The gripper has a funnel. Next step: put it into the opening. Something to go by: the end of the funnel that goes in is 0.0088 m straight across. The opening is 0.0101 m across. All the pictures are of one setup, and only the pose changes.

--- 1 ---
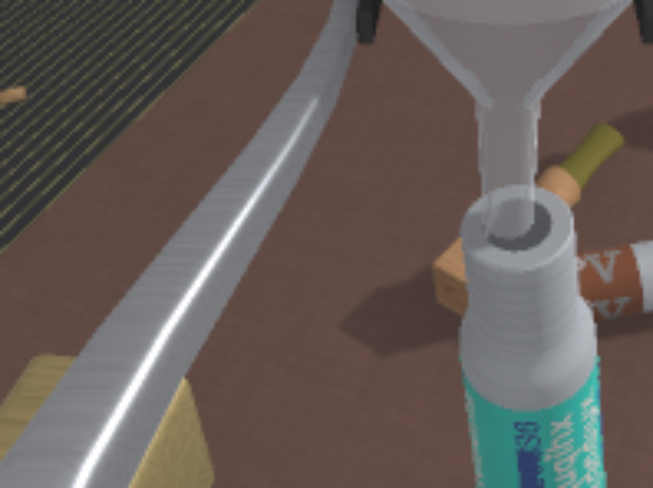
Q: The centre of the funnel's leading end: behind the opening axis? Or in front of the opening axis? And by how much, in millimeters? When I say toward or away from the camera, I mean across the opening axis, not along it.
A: 1 mm behind
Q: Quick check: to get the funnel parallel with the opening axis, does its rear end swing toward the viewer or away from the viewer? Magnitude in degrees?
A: 1 degree toward
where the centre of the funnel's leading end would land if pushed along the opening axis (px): [508, 222]

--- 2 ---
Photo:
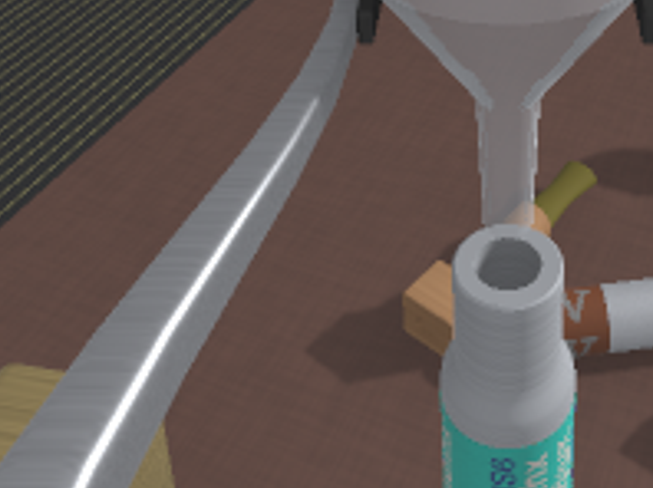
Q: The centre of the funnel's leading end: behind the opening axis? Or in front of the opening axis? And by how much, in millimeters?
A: 0 mm
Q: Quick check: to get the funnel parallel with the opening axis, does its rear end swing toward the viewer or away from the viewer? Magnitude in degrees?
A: 0 degrees
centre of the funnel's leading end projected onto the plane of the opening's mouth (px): [507, 263]
